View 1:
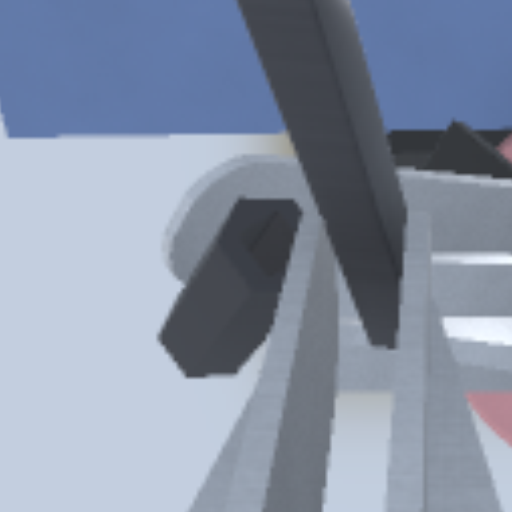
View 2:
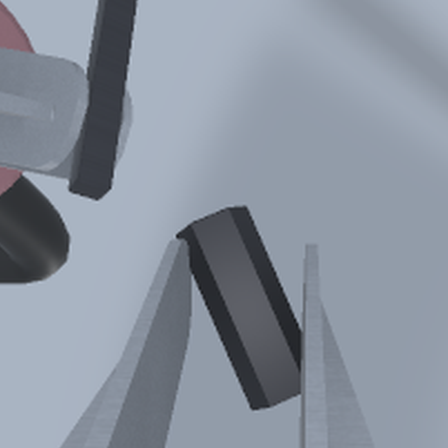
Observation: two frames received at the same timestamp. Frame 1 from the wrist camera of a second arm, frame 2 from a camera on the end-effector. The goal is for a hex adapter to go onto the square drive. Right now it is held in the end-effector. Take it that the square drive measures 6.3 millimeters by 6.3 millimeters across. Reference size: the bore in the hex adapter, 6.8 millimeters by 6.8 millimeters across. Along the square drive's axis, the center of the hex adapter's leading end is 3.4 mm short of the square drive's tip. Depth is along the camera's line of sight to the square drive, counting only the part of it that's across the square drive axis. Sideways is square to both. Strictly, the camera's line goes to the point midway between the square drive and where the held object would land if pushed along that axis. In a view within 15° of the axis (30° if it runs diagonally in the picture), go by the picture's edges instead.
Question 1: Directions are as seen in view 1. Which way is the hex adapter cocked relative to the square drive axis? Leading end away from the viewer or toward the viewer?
Toward
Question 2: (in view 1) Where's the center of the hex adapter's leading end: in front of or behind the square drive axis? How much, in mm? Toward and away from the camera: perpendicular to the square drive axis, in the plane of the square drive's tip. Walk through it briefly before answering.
View 1: leading end at (273, 243), square drive at (402, 327)
View 2: leading end at (210, 219), square drive at (89, 191)
Let g be the gap along the axis, d the offset away from view 1's camera, and s the offset to the right in view 1
s ≈ -10.5 mm
In view 1 it looks -15.0 mm out along the axis: 0.5 g - 0.87 d - 0.07 s = -15.0
In view 2 it looks 1.1 mm out along the axis: 0.9 g - 0.28 d - 0.34 s = 1.1
Solving: g = 3.5 mm, d = 20.1 mm
Answer: 20.1 mm behind
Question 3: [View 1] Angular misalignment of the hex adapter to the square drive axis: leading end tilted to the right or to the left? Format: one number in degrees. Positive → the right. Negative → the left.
26
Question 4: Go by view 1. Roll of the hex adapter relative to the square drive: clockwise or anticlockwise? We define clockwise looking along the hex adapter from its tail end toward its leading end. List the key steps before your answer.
Across its leading end, its midline runs from (241, 199) to (305, 287)
Matched to the square drive, that would run from (222, 222) to (323, 264)
So it's rolled about 35° anticlockwise
Answer: Anticlockwise
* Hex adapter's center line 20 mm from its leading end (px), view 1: (233, 299)
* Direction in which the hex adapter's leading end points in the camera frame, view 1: [0.42, -0.34, -0.84]
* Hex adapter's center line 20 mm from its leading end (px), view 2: (253, 317)
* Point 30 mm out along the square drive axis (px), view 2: (65, 349)
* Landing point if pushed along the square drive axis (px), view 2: (212, 203)
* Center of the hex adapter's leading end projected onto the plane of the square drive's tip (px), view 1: (266, 228)
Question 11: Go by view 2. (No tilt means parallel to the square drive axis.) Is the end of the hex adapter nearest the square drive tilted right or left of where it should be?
left
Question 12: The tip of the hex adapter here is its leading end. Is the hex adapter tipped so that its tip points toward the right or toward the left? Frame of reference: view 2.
Its tip points toward the left.
